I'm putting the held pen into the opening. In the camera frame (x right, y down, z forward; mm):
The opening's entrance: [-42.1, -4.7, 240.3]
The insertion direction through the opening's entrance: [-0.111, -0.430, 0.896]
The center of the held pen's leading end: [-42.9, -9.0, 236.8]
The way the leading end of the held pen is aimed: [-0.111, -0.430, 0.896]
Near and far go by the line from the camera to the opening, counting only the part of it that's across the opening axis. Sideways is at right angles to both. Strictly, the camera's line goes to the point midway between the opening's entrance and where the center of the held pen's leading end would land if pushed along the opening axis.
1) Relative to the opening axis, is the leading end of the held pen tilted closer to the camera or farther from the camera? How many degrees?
0°
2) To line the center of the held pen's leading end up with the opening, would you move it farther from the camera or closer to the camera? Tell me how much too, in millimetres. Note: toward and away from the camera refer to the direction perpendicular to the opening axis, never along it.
5.1 mm farther
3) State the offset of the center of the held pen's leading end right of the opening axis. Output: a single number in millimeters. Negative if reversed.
-1.9
